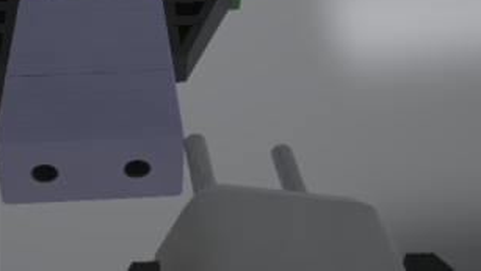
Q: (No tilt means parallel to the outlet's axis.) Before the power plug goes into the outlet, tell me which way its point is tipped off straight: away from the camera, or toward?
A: Toward
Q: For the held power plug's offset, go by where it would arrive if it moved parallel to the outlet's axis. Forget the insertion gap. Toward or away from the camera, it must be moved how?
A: Away from the camera
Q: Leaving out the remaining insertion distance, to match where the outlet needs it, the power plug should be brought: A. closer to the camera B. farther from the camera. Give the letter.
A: B
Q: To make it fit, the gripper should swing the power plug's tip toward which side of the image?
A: Right
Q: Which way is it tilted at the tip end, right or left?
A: left
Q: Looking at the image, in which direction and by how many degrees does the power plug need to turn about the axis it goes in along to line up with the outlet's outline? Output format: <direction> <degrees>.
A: counterclockwise 18
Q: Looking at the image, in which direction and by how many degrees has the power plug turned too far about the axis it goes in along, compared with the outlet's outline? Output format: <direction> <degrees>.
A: clockwise 18
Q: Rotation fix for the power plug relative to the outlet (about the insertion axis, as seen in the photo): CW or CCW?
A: CCW
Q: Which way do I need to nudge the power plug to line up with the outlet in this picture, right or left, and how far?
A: Left, 30.2 mm
